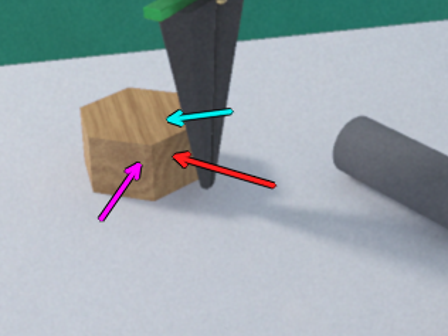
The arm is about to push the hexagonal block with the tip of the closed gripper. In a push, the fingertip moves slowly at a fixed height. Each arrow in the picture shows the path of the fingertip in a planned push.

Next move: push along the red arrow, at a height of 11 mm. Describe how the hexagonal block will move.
It slides, and turns counterclockwise by about 10° (seen from above).
